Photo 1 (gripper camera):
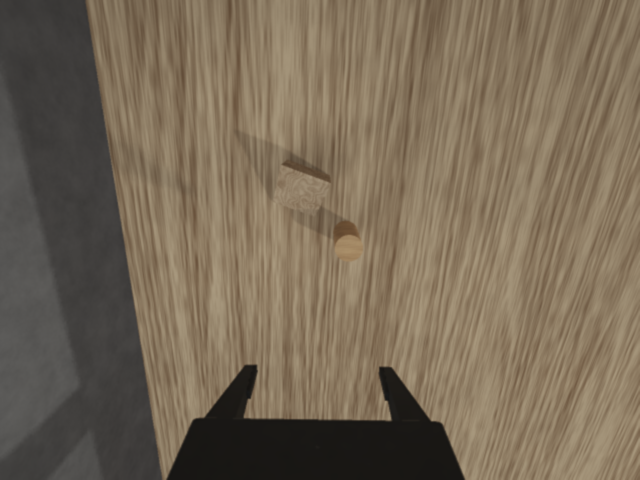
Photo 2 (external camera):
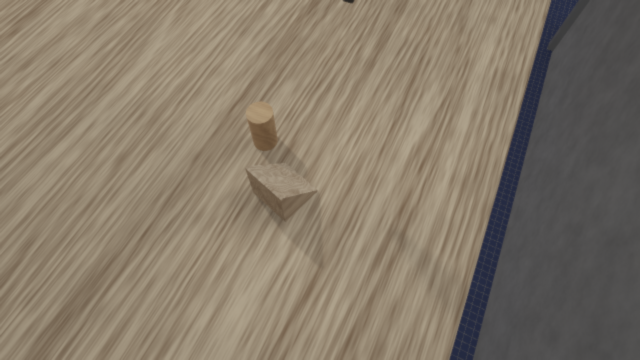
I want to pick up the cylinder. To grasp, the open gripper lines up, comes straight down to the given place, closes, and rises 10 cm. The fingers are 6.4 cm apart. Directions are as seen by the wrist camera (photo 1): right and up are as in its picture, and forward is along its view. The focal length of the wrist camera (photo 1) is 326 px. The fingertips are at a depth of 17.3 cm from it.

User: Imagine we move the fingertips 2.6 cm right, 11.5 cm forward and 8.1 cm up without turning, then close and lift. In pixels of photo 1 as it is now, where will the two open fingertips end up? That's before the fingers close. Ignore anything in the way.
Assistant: (312, 225) and (384, 226)

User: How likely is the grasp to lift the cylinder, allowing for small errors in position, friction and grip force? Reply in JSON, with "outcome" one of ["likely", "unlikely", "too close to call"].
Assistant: {"outcome": "likely"}

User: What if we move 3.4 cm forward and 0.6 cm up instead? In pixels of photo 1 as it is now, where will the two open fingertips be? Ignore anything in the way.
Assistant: (267, 337) and (369, 338)

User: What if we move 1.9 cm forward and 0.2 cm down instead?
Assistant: (264, 358) and (372, 360)

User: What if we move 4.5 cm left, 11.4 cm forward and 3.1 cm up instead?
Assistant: (230, 282) and (303, 283)
